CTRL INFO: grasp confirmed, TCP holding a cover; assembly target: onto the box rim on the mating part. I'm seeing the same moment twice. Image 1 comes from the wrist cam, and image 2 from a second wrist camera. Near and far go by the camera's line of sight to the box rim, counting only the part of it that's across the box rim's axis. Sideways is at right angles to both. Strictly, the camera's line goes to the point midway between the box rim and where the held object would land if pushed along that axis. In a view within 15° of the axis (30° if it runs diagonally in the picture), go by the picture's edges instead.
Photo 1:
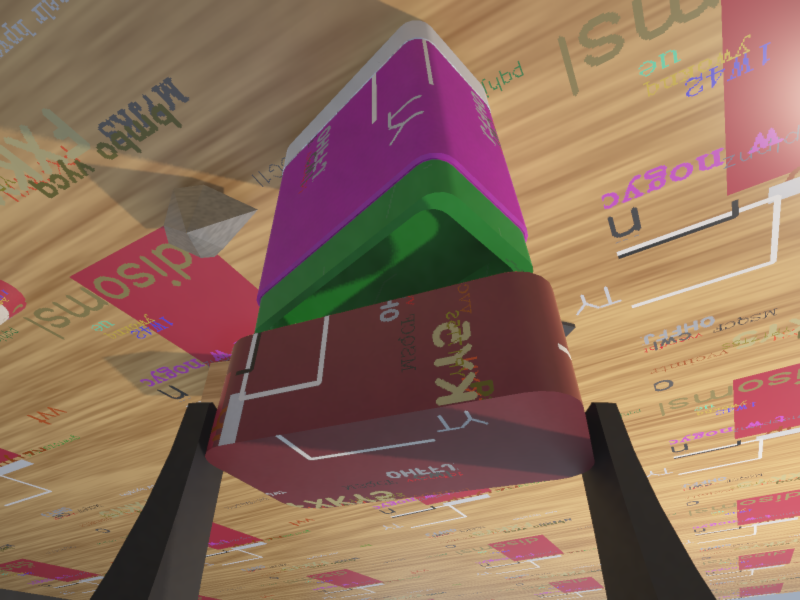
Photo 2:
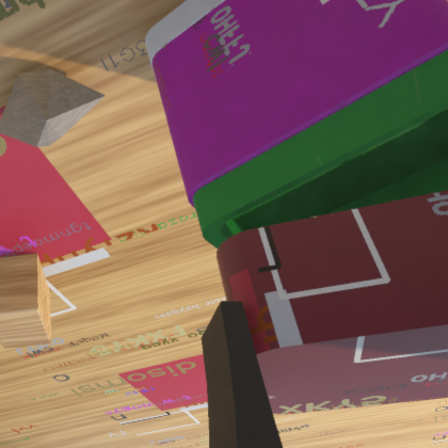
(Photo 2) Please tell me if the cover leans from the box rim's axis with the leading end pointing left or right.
Right

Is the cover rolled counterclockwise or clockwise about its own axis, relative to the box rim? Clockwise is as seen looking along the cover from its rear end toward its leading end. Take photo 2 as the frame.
Clockwise

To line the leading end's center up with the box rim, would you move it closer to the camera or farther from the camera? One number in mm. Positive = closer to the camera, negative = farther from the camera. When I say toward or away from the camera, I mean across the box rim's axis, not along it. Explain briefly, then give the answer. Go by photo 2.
Photo 2: leading end at x=391, y=252, box rim at x=360, y=199
Photo 1: leading end at x=402, y=357, box rim at x=385, y=307
Let g be the gap along the axis, d the offset away from photo 2's camera, and s the offset to the right in photo 2
s ≈ 0.2 mm
In photo 2 it looks 10.7 mm out along the axis: 0.84 g + 0.54 d = 10.7
In photo 1 it looks 3.1 mm across the axis (right is positive): 0.64 d + 0.77 s = 3.1
Solving: g = 9.8 mm, d = 4.6 mm
Answer: 4.6

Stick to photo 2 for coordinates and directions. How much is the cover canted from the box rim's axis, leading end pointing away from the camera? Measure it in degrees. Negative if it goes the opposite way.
0

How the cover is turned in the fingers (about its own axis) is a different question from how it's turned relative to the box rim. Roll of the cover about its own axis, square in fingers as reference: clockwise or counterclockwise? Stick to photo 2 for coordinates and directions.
Counterclockwise
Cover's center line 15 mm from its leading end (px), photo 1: x=402, y=430
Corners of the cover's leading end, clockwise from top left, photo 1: x=218, y=341, x=546, y=260, x=570, y=371, x=309, y=418
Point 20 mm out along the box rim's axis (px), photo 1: x=386, y=394
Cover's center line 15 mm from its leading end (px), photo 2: x=429, y=330
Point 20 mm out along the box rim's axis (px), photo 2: x=412, y=293
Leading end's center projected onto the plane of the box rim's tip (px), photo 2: x=368, y=210
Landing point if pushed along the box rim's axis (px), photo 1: x=400, y=317

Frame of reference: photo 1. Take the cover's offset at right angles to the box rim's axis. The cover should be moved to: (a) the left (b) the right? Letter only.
a

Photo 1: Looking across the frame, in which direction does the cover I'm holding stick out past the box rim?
To the right.
